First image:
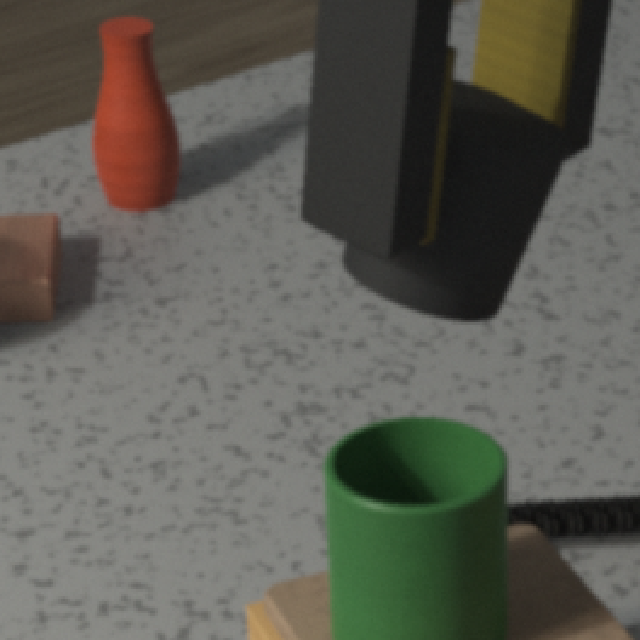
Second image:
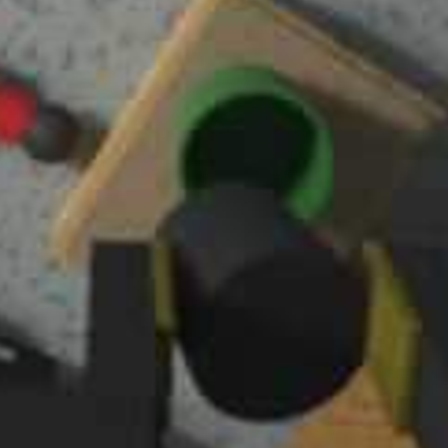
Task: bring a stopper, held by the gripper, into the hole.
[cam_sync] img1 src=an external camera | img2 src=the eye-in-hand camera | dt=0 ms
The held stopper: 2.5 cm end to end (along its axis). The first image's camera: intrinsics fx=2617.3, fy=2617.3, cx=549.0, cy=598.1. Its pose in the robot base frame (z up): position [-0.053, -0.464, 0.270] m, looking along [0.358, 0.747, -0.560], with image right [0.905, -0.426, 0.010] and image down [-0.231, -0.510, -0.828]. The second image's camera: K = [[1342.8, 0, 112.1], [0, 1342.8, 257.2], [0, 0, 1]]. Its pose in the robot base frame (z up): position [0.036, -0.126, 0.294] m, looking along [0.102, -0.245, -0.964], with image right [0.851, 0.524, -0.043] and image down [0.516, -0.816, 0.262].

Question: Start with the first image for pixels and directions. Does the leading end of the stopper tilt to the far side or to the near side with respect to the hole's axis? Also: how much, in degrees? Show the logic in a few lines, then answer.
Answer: If it were straight, the stopper would be seen about 63° from end-on
It's seen about 70° from end-on
Its tail end leans 70 - 63 = 7° to the far side, so its leading end points to the near side
So: 7° to the near side
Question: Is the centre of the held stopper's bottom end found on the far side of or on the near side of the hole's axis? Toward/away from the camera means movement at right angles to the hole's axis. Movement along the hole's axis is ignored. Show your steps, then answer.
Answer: Leading end at (421, 283), hole at (416, 461)
Gap along the axis ≈ 34.0 mm
Pushed straight in, it lands at (425, 493)
Its miss has a component of 32.1 px to the near side
Scale that way ≈ 3.57 px/mm
Offset = 32.1 / 3.57 = 9.0 mm
So: near side
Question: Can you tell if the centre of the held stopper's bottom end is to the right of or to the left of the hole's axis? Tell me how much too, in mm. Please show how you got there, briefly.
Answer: Leading end at (421, 283), hole at (416, 461)
Gap along the axis ≈ 34.0 mm
Pushed straight in, it lands at (425, 493)
Its miss has a component of 8.7 px right
Scale that way ≈ 6.85 px/mm
Offset = 8.7 / 6.85 = 1.3 mm
So: 1.3 mm right
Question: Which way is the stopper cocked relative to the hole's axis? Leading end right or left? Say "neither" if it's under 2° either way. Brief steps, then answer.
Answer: Leading end at (421, 283)
20 mm back along its center line: (467, 149)
If it were straight, that would be at (418, 148)
The difference has a component of 48.7 px right
At about 7.48 px/mm, that's 48.7 / 7.48 = 6.5 mm
Its tail end leans asin(6.5 / 20) = 19° that way, so its leading end points left
So: left
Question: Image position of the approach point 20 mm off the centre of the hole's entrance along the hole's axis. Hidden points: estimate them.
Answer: (413, 341)
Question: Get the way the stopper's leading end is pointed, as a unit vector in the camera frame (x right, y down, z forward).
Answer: [-0.33, 0.84, 0.43]
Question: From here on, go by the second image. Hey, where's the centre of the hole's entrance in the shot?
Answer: (255, 165)
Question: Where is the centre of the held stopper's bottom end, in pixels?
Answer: (223, 253)
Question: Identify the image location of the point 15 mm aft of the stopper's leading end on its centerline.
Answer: (257, 302)
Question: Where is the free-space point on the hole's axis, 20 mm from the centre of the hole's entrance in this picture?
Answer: (263, 191)
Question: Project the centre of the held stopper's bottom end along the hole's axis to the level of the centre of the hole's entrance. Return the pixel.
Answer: (216, 201)
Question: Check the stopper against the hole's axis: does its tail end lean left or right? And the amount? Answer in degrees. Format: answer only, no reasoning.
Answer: 16° right
